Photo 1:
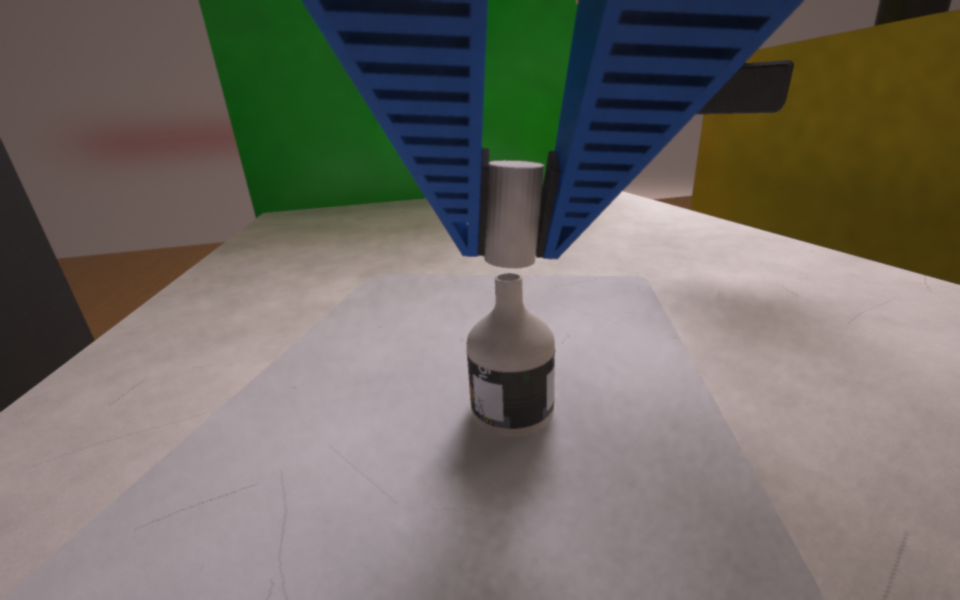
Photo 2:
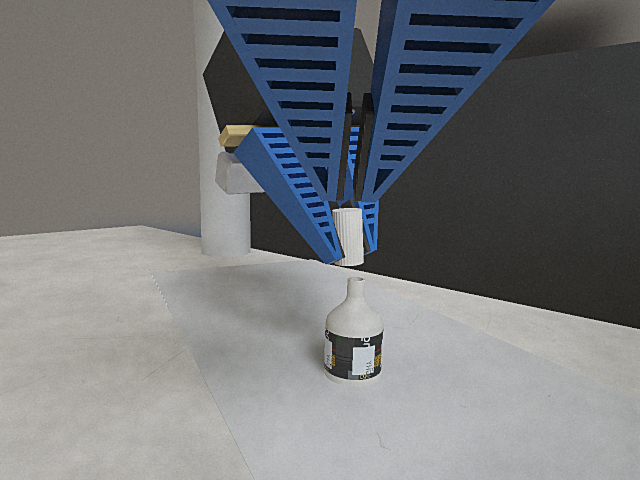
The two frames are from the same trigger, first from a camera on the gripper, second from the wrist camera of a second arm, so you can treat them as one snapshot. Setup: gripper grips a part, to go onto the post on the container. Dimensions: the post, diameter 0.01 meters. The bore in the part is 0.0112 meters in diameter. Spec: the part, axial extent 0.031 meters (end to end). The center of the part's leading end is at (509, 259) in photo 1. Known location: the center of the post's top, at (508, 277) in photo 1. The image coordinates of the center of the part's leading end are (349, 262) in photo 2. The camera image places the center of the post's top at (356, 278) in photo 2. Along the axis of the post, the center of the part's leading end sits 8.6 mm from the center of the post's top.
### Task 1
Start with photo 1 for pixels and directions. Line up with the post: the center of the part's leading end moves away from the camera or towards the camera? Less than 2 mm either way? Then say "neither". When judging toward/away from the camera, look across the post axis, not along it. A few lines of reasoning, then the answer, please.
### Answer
Photo 1: leading end at (509, 259), post at (508, 277)
Photo 2: leading end at (349, 262), post at (356, 278)
Let g be the gap along the axis, d the offset away from photo 1's camera, and s the offset to the right in photo 1
s ≈ 0.5 mm
In photo 1 it looks 5.7 mm out along the axis: 0.94 g + 0.35 d = 5.7
In photo 2 it looks -4.5 mm across the axis (right is positive): 0.63 d - 0.77 s = -4.5
Solving: g = 8.5 mm, d = -6.5 mm
Answer: away
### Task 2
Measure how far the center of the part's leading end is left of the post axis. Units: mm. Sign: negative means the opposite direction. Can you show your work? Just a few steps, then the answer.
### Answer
Leading end at (509, 259), post at (508, 277)
Gap along the axis ≈ 8.6 mm
Pushed straight on, it lands at (510, 283)
Its miss has a component of 1.5 px right
Scale that way ≈ 2.86 px/mm
Offset = 1.5 / 2.86 = 0.5 mm
Answer: -0.5
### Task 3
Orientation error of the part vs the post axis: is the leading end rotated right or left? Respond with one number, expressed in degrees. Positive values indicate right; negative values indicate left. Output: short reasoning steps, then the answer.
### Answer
Leading end at (509, 259)
30 mm back along its center line: (515, 167)
If it were straight, that would be at (507, 166)
The difference has a component of 8.6 px right
At about 3.27 px/mm, that's 8.6 / 3.27 = 2.6 mm
Its rear end leans asin(2.6 / 30) = 5° that way, so its leading end points left
Answer: -5
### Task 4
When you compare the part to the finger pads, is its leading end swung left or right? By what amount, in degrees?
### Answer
0°
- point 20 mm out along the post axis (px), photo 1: (506, 221)
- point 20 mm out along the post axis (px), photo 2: (357, 244)
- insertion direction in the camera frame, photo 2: [-0.03, 0.99, 0.16]
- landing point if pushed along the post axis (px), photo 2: (348, 276)
